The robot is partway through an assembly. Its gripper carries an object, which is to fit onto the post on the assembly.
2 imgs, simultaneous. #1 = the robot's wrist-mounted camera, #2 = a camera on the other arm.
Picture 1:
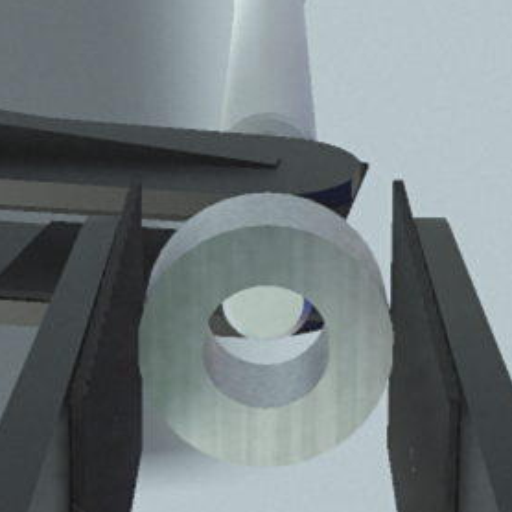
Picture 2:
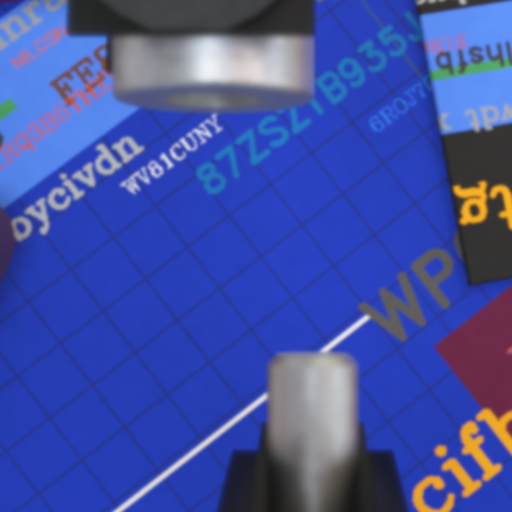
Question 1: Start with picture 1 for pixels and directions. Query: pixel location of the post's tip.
(267, 302)

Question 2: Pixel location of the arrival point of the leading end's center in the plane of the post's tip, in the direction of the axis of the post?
(267, 207)

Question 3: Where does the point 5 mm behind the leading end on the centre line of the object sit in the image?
(266, 333)

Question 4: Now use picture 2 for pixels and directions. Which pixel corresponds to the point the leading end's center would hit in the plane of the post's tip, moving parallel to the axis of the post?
(213, 354)

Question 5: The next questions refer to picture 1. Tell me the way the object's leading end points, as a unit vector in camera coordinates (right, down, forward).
[-0.03, -0.16, 0.99]

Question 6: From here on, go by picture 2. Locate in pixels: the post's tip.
(312, 354)

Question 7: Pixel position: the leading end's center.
(213, 100)

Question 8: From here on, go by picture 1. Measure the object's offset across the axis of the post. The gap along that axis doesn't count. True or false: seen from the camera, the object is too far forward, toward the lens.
True

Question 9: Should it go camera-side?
No.

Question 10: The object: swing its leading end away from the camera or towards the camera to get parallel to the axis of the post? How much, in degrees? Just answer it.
0.0 degrees

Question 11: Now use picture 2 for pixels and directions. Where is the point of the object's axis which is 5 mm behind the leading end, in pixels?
(214, 45)

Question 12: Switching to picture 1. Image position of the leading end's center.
(266, 307)

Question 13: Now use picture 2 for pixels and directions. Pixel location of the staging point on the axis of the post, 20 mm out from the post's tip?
(312, 133)

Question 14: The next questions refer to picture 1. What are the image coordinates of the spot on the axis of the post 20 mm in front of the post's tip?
(266, 400)
